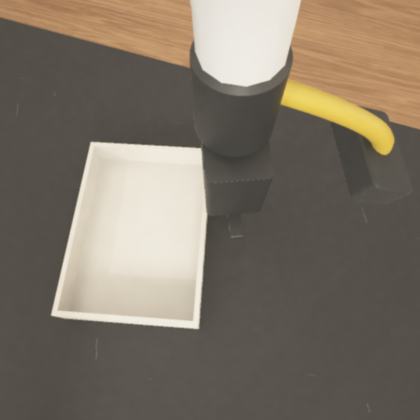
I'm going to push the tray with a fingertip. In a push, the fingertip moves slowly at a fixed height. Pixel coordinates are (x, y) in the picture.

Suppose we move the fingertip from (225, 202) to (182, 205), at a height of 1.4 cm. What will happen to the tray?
It slides, and turns counterclockwise by about 10° (seen from above).
